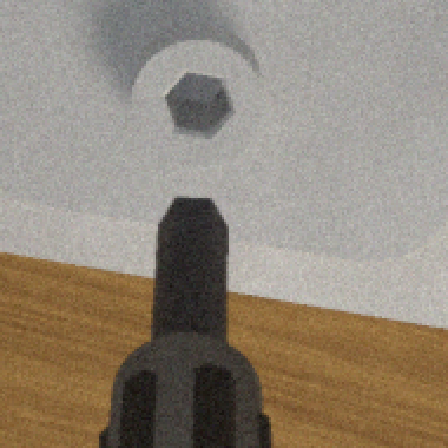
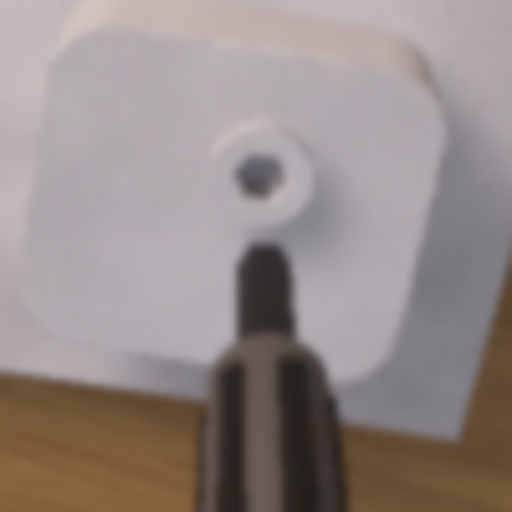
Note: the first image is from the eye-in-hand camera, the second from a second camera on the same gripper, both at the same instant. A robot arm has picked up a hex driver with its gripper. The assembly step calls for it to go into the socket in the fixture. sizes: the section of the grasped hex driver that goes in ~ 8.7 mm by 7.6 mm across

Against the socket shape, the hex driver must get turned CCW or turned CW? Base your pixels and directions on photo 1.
CW

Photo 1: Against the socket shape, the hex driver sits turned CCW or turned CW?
CCW

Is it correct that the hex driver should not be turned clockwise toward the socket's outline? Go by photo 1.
No
